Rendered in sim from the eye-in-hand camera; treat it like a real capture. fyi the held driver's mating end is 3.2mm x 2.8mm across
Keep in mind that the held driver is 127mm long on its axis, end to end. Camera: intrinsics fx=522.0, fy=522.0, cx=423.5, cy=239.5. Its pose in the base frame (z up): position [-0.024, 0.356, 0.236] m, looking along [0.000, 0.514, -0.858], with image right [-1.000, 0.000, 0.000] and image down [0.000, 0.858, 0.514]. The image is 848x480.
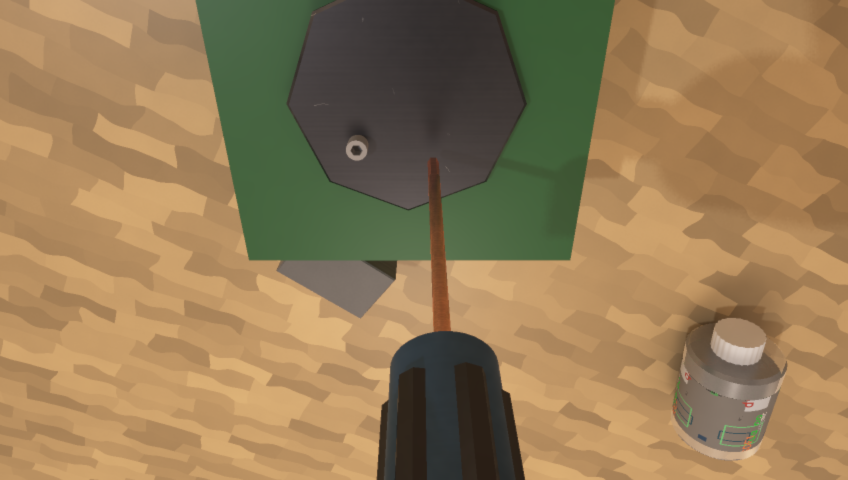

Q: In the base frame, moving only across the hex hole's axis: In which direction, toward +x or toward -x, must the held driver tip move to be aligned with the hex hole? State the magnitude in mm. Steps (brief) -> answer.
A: Move to the right ≈ -22.2 mm, along [-0.99, 0.15, 0.00]
Move away from the viewer ≈ 0.8 mm, along [0.15, 0.99, 0.00]
x: -22.2 × -0.99 + 0.8 × 0.15 = 22.1 mm
Answer: +x, 22.1 mm
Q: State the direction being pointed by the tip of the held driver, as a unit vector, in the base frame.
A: [0.01, -0.08, -1.00]
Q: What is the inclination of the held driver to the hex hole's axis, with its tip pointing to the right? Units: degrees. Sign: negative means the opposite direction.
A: -1
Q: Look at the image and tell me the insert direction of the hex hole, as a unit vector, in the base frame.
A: [0.00, 0.00, -1.00]
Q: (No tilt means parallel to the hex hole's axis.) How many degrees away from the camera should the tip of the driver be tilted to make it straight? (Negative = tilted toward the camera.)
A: 4°
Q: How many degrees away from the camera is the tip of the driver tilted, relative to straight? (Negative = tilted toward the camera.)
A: -4°
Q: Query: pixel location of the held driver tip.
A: (433, 161)
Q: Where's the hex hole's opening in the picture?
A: (356, 150)
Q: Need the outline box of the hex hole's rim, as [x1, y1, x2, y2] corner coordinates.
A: [350, 145, 362, 155]
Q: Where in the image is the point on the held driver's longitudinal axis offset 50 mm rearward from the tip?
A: (438, 270)
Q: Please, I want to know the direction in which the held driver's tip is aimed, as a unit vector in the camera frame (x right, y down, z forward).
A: [-0.01, -0.58, 0.82]
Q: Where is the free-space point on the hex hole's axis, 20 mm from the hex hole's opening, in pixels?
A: (347, 179)
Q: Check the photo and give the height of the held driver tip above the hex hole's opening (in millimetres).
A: 2.2 mm
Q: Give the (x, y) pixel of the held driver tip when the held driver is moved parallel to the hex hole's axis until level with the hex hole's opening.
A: (433, 158)
